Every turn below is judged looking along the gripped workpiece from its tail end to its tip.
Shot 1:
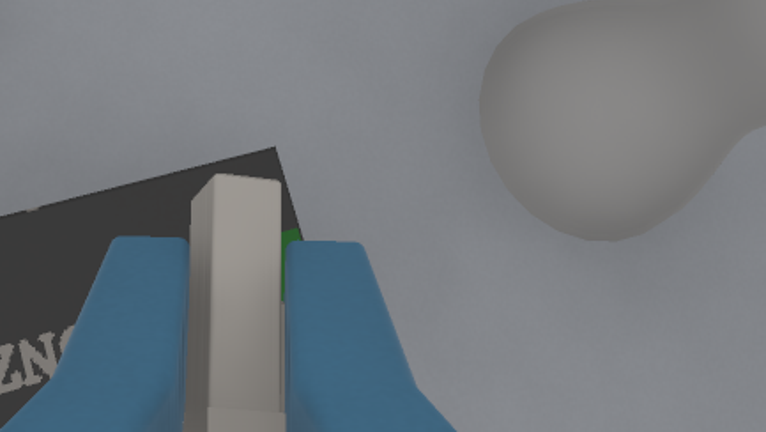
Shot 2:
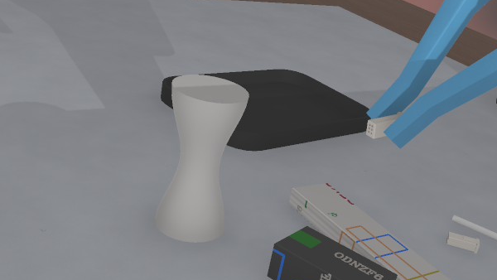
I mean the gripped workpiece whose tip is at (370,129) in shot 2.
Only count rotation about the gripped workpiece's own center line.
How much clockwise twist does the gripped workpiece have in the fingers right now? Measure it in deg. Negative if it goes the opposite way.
17
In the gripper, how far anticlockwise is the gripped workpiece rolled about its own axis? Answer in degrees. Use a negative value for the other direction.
-17
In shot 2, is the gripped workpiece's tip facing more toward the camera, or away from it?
Toward
